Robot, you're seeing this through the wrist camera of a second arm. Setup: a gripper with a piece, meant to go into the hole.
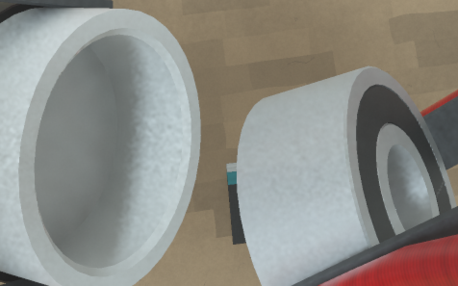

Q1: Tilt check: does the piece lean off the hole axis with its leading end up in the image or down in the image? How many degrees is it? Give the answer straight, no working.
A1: 20 degrees down

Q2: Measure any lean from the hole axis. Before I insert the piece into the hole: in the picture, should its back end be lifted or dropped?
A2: Dropped

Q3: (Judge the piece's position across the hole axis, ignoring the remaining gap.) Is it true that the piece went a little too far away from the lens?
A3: Yes

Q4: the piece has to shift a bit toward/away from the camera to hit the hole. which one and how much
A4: toward, 8.4 mm

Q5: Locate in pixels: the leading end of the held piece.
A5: [306, 217]

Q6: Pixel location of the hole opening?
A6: [121, 150]

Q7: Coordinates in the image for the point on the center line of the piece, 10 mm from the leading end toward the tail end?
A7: [372, 202]

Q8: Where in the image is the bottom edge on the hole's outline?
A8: [101, 269]

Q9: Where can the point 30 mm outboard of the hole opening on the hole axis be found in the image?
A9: [299, 177]

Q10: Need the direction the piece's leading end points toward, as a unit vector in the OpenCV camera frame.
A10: [-0.78, 0.33, 0.53]

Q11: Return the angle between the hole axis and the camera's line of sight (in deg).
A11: 51

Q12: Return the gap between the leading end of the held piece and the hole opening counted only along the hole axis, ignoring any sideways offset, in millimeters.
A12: 27.5

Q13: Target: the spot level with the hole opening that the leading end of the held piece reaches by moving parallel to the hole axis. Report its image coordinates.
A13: [148, 188]

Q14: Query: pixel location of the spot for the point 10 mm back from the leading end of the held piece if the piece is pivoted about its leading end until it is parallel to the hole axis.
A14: [375, 229]

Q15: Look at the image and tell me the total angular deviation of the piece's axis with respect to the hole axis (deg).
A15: 20

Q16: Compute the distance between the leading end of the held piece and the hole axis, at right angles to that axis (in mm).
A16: 9.8
